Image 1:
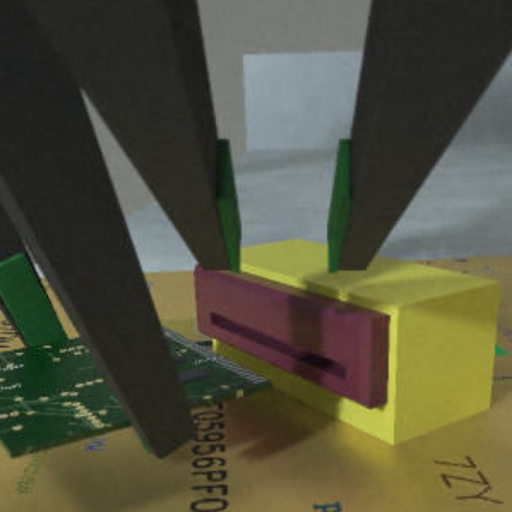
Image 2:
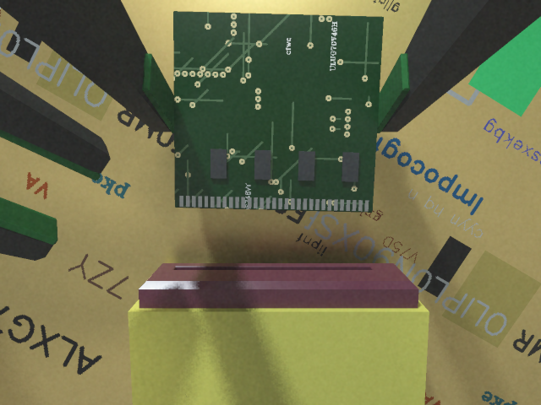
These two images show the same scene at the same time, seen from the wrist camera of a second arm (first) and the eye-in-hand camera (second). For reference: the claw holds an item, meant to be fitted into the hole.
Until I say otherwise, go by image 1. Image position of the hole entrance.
[269, 342]
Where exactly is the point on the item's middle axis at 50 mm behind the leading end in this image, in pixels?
[20, 393]
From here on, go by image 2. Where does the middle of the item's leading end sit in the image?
[273, 209]
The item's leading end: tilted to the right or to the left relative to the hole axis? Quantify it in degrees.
Left, 1 deg
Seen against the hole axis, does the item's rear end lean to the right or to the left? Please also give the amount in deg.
Right, 1 deg
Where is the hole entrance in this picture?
[273, 268]
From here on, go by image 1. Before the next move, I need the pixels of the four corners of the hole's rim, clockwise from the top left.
[209, 311], [345, 366], [345, 380], [210, 323]
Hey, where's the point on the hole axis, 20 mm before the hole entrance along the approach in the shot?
[209, 357]
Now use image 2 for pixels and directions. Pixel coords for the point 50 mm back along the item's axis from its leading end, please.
[277, 50]
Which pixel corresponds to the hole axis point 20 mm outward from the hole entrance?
[272, 209]
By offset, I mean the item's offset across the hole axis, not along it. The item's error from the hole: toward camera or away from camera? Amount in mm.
Toward camera, 1.8 mm.
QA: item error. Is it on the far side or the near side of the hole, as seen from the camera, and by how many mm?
Near side, 1.8 mm
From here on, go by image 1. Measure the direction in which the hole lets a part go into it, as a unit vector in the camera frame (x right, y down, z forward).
[0.81, -0.23, 0.54]
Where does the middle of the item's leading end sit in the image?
[207, 350]
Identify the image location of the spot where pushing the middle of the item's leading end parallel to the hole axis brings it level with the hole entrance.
[268, 336]
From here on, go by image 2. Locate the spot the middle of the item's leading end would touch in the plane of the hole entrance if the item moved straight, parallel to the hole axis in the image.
[273, 269]
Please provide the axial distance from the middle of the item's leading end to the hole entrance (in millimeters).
20.3 mm
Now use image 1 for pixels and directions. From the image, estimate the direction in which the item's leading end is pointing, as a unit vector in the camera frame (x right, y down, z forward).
[0.82, -0.22, 0.52]
